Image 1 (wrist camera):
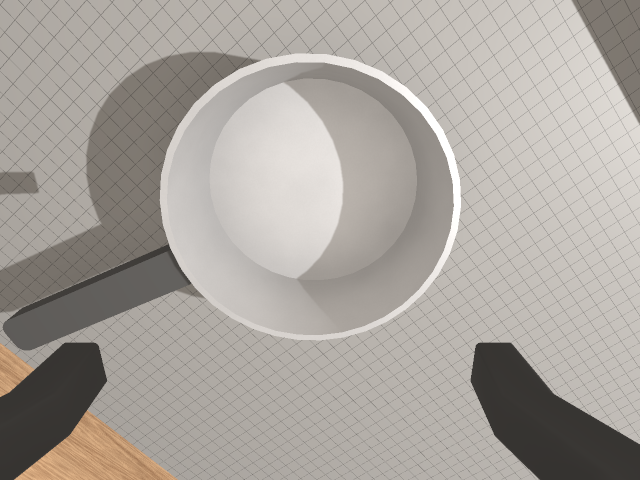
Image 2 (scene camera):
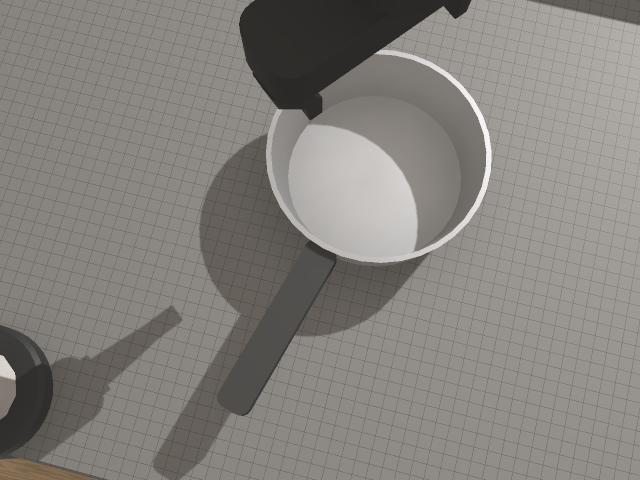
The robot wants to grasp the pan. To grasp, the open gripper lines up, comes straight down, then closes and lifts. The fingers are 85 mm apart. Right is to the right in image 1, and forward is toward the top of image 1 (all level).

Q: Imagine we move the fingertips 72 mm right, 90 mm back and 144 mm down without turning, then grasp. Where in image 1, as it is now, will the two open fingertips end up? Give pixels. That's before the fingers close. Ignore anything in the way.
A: (359, 333) and (501, 333)

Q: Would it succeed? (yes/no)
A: no

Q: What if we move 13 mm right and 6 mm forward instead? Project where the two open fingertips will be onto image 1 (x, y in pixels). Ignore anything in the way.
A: (152, 341) and (533, 341)

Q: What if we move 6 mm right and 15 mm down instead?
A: (150, 325) and (476, 325)

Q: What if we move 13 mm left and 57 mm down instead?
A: (142, 258) and (385, 257)

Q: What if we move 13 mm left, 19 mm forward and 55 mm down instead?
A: (130, 208) and (389, 207)

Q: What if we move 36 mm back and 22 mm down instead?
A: (158, 412) and (435, 413)

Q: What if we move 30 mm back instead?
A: (124, 457) and (457, 459)
